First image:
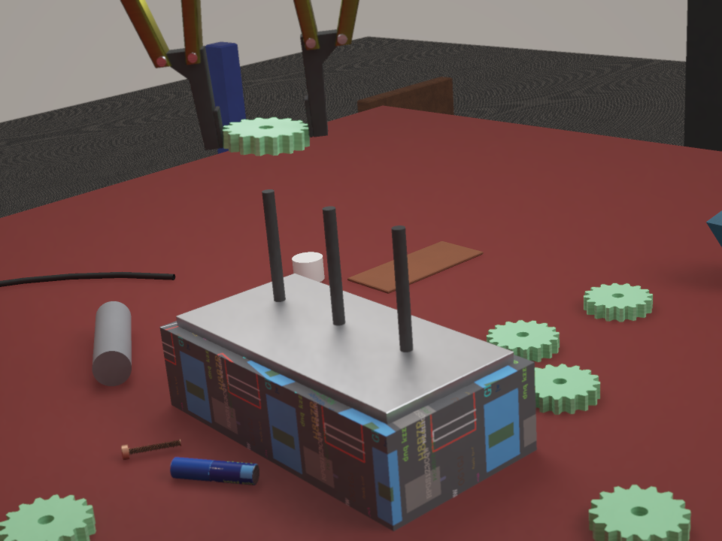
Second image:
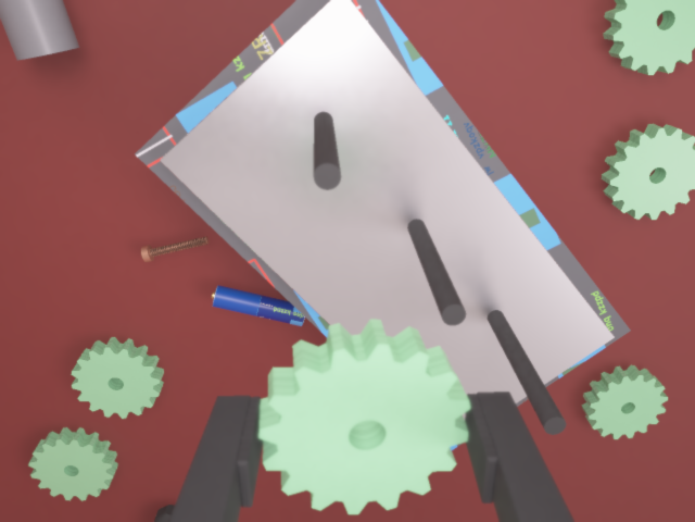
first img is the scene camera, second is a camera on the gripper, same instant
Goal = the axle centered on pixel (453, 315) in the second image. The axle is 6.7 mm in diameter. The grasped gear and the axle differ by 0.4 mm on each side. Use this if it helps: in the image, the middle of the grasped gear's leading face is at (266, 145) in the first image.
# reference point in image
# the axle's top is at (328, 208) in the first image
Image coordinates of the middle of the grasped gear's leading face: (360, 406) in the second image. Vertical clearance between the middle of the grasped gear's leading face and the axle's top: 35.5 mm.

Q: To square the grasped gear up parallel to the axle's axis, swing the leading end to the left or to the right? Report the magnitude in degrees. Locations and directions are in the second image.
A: 4 degrees right
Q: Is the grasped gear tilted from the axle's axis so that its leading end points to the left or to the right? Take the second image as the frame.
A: left
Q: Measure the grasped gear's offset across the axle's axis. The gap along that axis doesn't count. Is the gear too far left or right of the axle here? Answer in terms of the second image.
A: left
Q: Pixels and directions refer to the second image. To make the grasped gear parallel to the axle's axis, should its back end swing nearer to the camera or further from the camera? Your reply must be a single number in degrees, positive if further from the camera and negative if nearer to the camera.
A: -1
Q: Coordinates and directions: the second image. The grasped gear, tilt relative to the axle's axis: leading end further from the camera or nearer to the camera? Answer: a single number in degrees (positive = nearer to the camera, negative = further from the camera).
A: 1
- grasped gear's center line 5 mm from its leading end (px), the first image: (266, 135)
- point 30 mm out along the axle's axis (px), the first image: (323, 151)
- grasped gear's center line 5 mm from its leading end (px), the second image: (364, 421)
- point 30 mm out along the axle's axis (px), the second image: (482, 383)
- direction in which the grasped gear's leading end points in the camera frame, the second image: [-0.12, -0.40, 0.91]
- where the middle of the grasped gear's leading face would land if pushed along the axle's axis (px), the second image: (351, 320)
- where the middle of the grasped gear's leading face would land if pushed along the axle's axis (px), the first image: (274, 212)
